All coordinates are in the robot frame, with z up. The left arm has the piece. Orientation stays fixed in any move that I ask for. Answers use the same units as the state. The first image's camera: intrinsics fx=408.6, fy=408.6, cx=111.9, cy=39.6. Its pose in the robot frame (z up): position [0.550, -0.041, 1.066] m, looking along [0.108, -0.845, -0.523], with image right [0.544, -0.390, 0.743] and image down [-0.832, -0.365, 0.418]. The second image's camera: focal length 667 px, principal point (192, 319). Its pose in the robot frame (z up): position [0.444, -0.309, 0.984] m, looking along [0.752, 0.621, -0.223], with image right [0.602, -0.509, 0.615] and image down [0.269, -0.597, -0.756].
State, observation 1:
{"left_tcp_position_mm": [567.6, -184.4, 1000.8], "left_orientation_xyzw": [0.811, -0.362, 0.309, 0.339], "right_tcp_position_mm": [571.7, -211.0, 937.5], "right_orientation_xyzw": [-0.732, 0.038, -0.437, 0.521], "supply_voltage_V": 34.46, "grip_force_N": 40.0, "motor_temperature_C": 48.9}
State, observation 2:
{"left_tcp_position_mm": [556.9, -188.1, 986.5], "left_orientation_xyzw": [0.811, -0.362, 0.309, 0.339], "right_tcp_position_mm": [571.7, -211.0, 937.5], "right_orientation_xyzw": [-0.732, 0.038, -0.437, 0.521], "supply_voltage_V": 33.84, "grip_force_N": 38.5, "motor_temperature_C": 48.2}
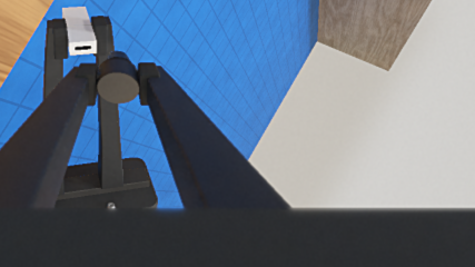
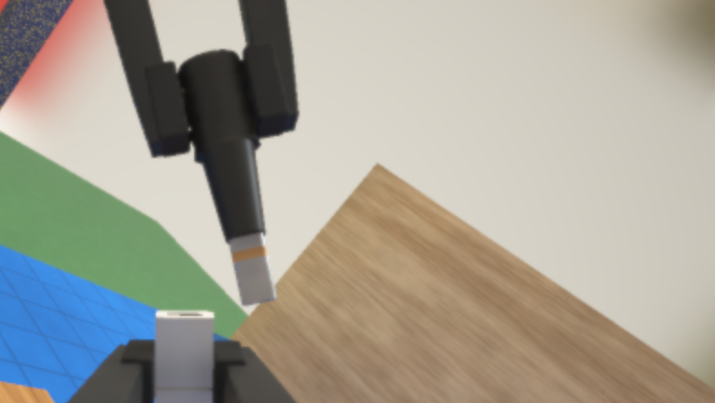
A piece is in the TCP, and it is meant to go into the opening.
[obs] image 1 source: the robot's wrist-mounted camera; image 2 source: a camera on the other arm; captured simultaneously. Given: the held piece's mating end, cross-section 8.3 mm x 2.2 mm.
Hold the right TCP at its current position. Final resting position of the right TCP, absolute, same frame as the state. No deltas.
[571.7, -211.0, 937.5]
